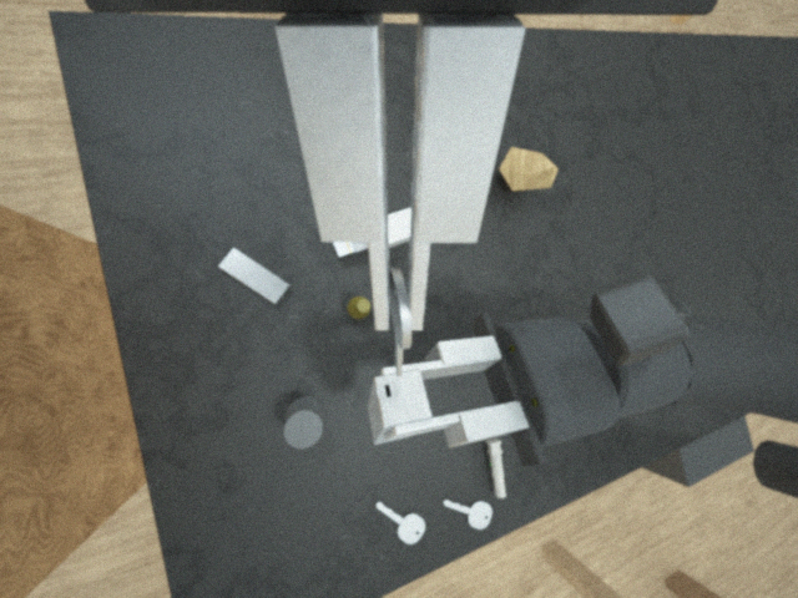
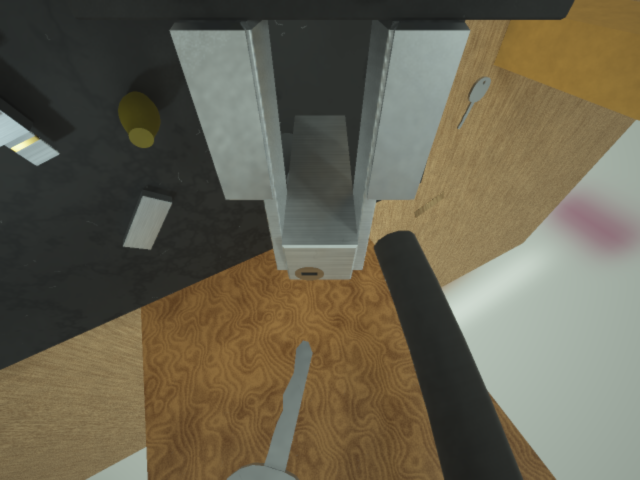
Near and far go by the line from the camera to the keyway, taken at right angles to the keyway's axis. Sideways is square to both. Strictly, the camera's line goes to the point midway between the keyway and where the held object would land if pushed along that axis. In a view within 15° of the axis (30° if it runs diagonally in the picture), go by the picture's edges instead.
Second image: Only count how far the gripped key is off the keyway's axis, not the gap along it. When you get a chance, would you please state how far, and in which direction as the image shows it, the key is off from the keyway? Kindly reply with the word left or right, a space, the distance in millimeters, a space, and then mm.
left 0.6 mm
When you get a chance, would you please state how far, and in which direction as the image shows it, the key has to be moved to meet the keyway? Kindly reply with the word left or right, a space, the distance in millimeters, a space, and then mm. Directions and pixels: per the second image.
right 0.6 mm
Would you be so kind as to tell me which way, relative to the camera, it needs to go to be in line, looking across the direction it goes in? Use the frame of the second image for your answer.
Away from the camera
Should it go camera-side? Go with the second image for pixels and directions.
No.
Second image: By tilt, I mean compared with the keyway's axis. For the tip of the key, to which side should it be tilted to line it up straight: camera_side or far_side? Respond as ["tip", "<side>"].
["tip", "far_side"]
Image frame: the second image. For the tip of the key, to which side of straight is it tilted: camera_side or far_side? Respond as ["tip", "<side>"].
["tip", "camera_side"]
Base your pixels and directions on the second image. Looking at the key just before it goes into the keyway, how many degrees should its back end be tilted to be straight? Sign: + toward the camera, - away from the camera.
+4°
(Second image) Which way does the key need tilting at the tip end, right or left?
Left
